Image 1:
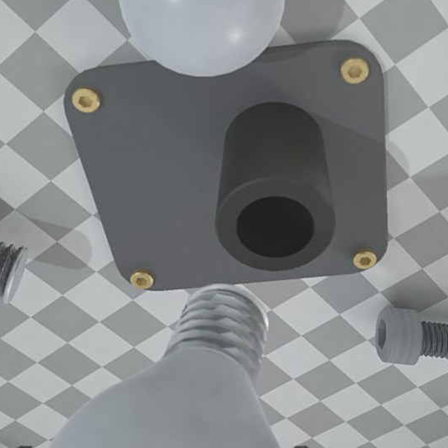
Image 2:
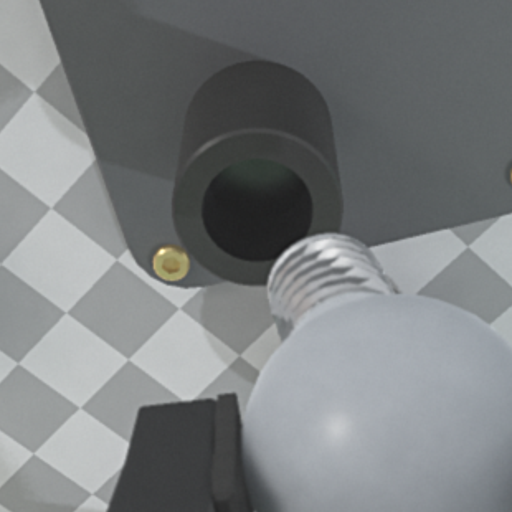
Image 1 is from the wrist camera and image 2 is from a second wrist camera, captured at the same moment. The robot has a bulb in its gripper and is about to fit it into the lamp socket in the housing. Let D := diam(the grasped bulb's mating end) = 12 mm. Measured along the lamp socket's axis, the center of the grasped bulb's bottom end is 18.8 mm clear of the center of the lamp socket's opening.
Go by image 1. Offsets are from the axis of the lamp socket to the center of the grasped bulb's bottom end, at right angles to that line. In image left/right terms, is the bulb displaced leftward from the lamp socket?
Yes

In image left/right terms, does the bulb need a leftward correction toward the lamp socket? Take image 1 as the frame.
No
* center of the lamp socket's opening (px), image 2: (257, 211)
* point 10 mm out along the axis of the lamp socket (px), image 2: (257, 249)

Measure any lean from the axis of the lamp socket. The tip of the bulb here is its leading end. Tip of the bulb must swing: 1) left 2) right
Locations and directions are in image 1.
1

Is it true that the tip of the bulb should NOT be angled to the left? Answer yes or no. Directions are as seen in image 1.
no
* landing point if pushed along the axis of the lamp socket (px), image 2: (315, 206)

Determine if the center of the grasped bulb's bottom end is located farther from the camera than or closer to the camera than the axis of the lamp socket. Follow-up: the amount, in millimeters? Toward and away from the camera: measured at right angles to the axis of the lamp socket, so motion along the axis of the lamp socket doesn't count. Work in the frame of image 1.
0 mm

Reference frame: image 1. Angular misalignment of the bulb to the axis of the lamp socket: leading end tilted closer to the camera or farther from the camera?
farther

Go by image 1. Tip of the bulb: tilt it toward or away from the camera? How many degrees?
Toward, 4°
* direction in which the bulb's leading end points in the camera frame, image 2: [-0.18, -0.56, 0.81]
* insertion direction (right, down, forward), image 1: [0.00, -0.51, 0.86]
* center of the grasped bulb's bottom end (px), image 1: (227, 315)
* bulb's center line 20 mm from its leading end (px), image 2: (373, 398)
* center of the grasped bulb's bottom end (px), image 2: (323, 282)
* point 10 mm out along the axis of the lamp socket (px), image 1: (275, 271)
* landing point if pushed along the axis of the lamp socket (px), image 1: (234, 226)
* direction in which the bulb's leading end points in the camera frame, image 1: [0.17, -0.43, 0.89]
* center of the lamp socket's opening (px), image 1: (275, 228)
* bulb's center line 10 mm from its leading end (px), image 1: (208, 373)
